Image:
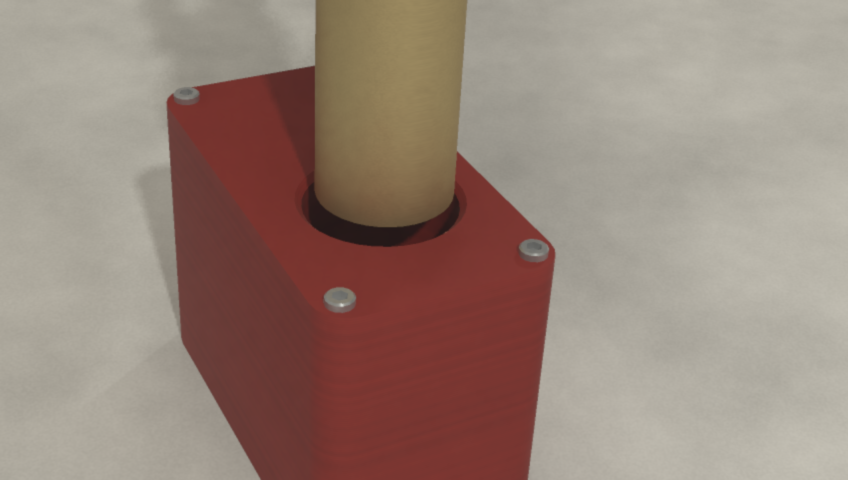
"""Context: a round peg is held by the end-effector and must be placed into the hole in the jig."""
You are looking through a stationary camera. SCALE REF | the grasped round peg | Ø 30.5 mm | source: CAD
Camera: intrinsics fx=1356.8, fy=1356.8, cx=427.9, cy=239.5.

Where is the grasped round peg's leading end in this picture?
[384, 189]

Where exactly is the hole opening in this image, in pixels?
[381, 198]

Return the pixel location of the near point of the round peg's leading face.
[383, 226]

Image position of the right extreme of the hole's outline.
[460, 201]

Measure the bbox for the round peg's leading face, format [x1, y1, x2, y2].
[314, 154, 453, 227]

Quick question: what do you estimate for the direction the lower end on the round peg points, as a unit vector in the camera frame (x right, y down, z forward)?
[-0.05, 0.83, 0.55]

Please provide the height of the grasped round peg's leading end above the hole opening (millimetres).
1.3 mm

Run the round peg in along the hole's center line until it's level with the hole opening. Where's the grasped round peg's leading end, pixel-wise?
[384, 194]

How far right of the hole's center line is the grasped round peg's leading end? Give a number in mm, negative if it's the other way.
0.7

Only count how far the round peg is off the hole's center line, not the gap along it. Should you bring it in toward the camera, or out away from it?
In toward the camera

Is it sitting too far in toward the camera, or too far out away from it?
Too far out away from it

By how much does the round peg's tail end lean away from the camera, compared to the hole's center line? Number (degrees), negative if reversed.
0

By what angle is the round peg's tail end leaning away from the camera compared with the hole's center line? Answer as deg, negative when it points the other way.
0

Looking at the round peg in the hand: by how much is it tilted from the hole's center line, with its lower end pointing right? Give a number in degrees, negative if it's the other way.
0
